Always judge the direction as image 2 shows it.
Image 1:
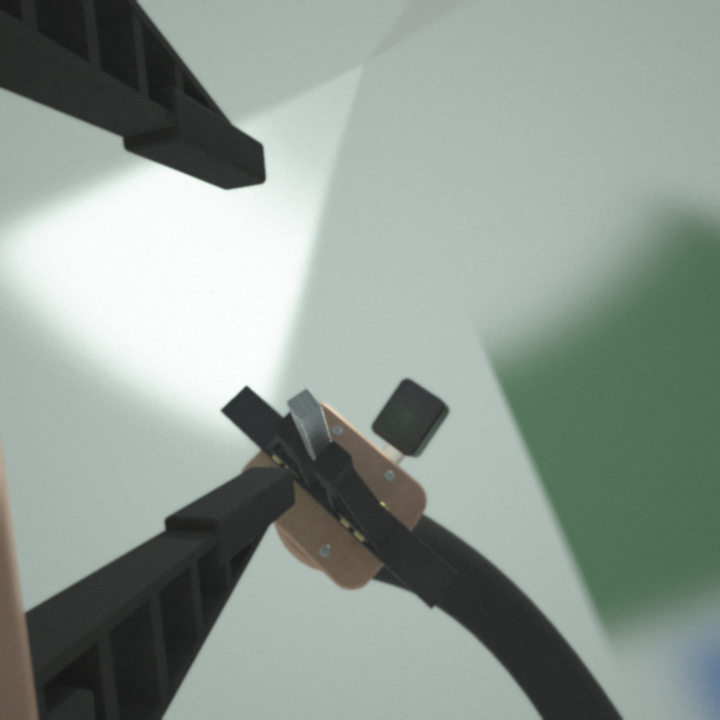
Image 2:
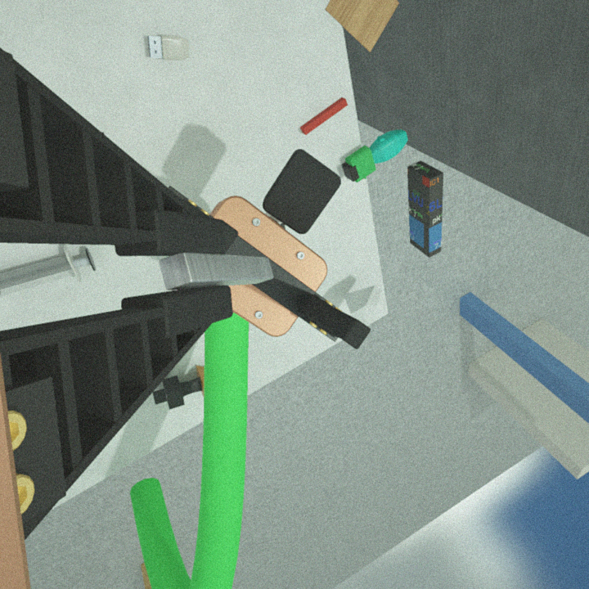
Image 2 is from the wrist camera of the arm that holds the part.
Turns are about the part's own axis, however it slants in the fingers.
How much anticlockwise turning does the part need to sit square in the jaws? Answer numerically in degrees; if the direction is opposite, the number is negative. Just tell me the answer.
-13
